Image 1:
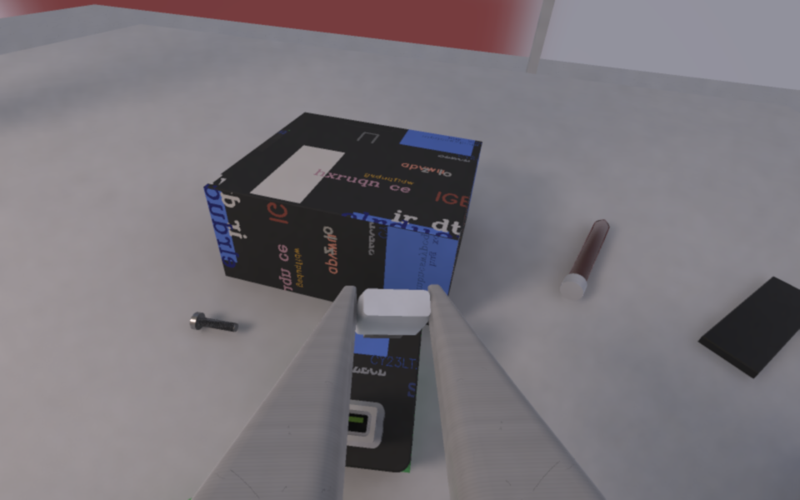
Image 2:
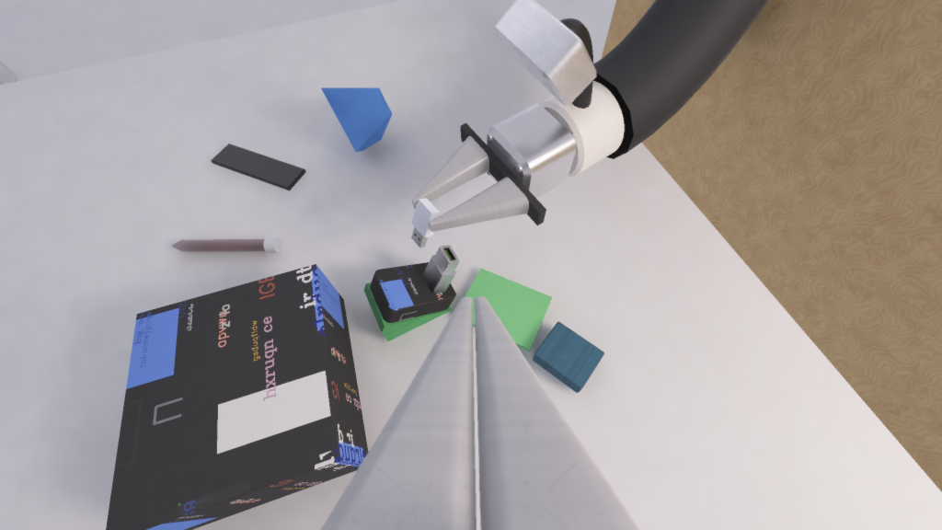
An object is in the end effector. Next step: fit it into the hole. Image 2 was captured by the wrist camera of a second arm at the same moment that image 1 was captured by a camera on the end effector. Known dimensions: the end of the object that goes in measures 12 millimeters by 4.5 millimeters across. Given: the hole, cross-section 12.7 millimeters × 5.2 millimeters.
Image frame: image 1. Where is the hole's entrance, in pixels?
[347, 421]
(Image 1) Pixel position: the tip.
[382, 331]
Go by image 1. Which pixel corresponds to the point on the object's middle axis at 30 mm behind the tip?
[395, 305]
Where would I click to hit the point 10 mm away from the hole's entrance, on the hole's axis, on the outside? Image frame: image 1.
[343, 421]
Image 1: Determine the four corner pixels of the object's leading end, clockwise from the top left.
[363, 323], [400, 324], [400, 338], [363, 338]
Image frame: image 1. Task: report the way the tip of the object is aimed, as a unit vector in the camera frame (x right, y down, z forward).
[-0.15, 0.40, 0.90]
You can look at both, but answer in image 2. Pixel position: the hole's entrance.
[449, 253]
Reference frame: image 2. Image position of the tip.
[417, 242]
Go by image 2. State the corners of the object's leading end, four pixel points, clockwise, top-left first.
[411, 237], [416, 236], [425, 247], [419, 248]
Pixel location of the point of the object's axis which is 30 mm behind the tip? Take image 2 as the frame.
[428, 208]
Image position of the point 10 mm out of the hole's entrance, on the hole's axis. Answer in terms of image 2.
[454, 245]
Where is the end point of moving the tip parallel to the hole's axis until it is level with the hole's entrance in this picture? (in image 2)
[414, 250]
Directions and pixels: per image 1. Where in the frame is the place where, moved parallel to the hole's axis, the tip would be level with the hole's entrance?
[382, 336]
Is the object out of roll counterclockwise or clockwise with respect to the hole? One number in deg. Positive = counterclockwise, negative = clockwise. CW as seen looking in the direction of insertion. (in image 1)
7
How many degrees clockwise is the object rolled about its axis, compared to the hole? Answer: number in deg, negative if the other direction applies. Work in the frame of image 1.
-7
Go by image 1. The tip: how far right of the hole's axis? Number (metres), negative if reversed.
0.0106
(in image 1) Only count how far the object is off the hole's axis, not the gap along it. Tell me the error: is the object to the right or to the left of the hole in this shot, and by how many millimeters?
To the right, 10.6 millimeters
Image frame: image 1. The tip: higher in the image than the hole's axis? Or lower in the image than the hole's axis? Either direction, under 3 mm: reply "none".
Higher
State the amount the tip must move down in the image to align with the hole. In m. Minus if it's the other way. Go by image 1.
0.0263
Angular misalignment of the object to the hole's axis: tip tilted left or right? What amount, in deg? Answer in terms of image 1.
Left, 8 degrees
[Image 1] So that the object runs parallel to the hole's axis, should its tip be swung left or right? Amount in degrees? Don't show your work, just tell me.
Right, 8 degrees
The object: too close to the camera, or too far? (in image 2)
Too close
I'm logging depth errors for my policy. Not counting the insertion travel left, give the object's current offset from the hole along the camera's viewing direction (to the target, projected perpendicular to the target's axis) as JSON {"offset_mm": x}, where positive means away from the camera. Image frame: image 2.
{"offset_mm": -13.4}
